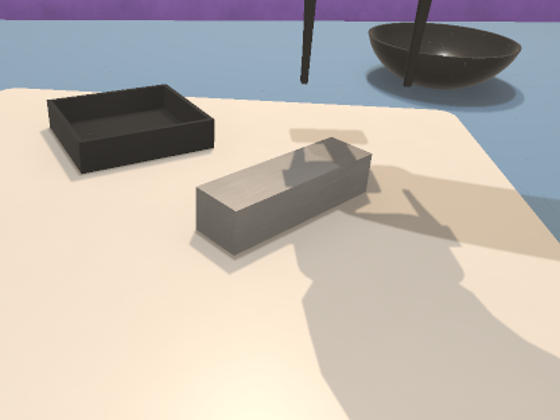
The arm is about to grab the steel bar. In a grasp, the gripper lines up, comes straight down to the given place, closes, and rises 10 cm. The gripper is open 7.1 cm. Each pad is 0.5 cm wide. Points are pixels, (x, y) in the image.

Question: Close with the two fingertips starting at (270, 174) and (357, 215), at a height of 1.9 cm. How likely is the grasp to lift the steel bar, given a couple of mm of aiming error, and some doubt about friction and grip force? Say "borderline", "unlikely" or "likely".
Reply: borderline
